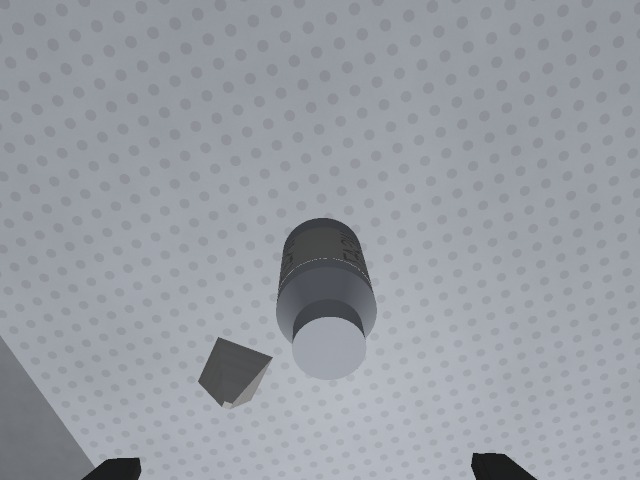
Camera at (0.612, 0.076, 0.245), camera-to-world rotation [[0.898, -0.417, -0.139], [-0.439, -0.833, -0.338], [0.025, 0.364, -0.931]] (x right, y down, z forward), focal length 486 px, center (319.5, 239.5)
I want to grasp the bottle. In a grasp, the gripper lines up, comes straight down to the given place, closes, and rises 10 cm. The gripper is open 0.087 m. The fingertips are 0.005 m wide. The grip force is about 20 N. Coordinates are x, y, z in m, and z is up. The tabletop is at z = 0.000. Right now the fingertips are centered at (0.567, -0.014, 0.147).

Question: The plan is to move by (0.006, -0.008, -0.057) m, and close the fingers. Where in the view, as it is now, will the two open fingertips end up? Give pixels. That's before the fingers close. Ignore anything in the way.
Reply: (215, 350) and (445, 349)

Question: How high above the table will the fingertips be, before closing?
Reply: 0.089 m

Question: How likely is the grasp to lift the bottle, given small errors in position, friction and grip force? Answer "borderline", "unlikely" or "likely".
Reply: borderline

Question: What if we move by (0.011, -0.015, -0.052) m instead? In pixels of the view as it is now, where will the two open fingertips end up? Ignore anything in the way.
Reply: (234, 369) and (469, 367)

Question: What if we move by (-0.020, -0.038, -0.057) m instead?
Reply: (198, 431) and (412, 428)
